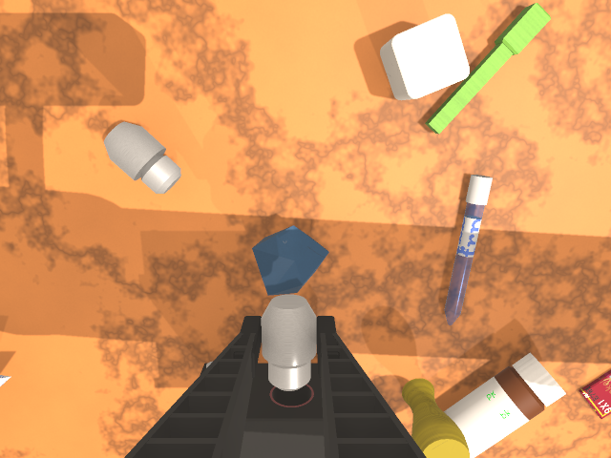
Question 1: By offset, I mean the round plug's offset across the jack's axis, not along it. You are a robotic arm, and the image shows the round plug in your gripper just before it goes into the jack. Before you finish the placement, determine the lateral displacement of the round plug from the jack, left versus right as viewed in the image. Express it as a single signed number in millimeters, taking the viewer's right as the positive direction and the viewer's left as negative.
-1 mm
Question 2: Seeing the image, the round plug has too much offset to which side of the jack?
The left
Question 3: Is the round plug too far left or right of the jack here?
left
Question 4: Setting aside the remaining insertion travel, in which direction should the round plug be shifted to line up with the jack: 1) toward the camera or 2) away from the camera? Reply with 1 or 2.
2
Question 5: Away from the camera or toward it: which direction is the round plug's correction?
Away from the camera.
